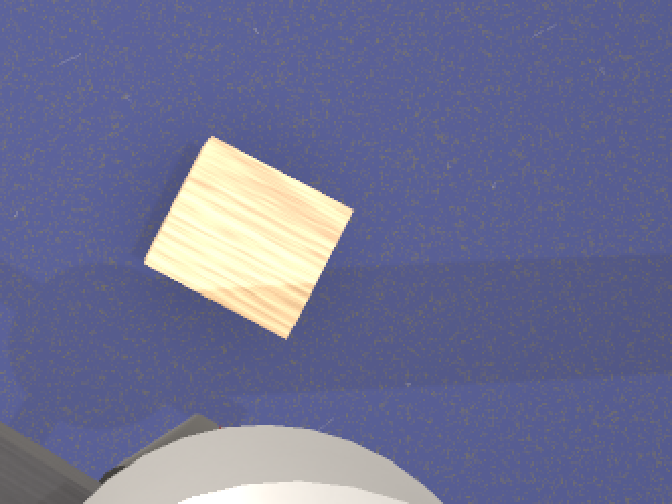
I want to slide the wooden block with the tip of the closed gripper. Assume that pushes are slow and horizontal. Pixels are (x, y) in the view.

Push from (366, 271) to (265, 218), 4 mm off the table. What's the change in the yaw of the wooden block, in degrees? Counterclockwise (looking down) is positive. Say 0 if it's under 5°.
22
